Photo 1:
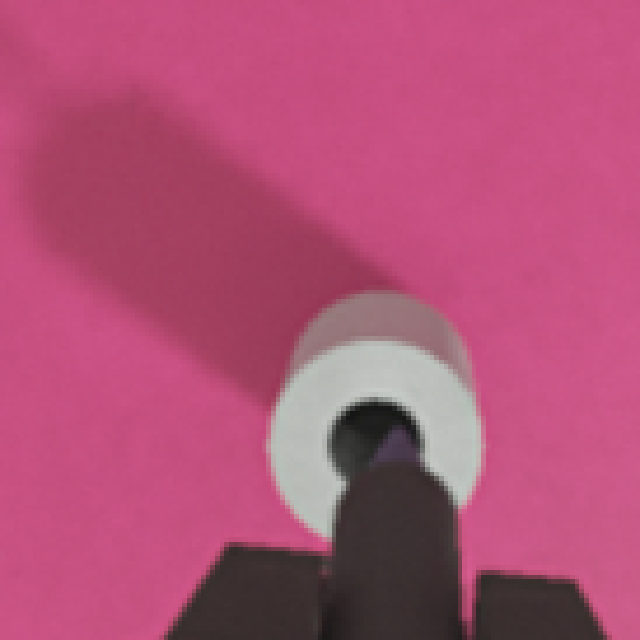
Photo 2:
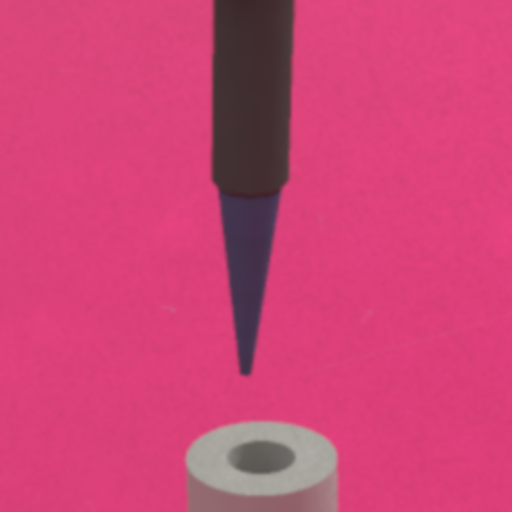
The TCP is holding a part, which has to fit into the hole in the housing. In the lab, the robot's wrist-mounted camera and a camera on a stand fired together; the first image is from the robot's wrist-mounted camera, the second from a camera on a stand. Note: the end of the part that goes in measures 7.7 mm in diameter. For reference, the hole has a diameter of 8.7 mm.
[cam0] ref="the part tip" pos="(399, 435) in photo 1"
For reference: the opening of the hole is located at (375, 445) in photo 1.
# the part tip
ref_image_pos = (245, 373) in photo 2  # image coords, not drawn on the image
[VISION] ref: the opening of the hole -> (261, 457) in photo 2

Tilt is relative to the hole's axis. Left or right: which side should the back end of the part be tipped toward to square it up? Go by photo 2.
Left
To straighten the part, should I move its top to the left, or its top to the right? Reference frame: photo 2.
Top to the left
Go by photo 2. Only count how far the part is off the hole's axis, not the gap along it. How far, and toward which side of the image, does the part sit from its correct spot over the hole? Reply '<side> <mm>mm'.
left 1.6mm
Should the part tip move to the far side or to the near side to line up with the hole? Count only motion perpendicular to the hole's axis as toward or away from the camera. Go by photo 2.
near side
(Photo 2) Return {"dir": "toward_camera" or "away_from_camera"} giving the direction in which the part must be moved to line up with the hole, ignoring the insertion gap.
{"dir": "toward_camera"}
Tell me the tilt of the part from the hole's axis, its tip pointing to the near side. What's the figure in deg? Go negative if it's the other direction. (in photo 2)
-1
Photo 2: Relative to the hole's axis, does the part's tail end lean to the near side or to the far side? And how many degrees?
near side, 1 degree
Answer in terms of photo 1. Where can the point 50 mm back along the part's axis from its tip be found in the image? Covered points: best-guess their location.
(393, 623)
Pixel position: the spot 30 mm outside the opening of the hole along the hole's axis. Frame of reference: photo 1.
(370, 521)
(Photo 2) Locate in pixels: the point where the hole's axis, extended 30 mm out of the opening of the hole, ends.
(255, 239)
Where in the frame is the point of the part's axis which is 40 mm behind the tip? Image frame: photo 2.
(252, 69)
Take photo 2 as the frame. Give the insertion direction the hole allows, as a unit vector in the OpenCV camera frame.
[0.10, 0.90, 0.43]
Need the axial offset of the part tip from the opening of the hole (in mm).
10.4 mm
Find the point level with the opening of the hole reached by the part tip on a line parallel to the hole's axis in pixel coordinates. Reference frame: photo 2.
(247, 445)
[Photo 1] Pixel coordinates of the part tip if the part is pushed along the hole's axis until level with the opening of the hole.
(399, 413)
